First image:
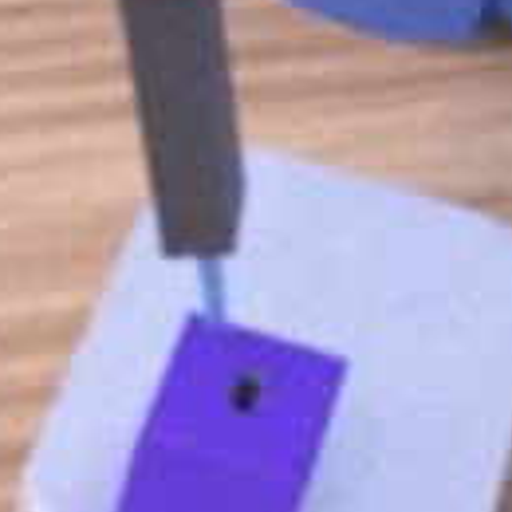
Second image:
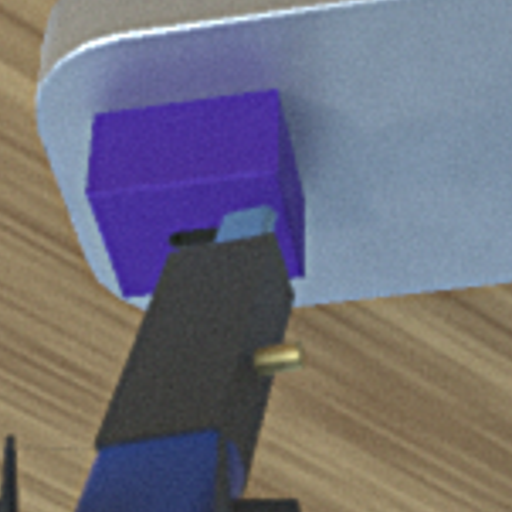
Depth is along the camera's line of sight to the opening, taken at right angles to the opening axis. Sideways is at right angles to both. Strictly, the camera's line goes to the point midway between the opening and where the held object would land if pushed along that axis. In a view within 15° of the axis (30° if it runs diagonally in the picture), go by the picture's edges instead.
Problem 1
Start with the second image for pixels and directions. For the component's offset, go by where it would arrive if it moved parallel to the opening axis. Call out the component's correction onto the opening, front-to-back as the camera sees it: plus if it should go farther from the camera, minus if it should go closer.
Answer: +6 mm
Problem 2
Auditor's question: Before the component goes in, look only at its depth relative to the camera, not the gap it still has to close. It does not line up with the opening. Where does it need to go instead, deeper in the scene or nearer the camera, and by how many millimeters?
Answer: Deeper in the scene, 6 mm
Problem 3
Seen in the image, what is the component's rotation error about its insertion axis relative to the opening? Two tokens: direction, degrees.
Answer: anticlockwise 7
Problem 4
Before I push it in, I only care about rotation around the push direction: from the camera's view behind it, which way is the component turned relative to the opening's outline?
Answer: Counterclockwise
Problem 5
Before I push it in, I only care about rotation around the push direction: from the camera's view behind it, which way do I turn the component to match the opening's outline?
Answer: Clockwise
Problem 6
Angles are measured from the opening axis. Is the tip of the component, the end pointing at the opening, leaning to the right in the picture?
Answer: Yes
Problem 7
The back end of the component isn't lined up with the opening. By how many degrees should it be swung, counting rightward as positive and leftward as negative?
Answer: +9°
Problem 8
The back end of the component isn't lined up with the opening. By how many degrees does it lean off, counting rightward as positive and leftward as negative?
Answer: -9°
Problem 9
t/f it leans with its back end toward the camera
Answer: true
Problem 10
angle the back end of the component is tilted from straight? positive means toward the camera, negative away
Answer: +18°
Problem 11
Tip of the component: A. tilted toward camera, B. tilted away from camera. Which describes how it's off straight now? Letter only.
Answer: B
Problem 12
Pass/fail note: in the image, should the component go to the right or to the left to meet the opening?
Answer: To the left
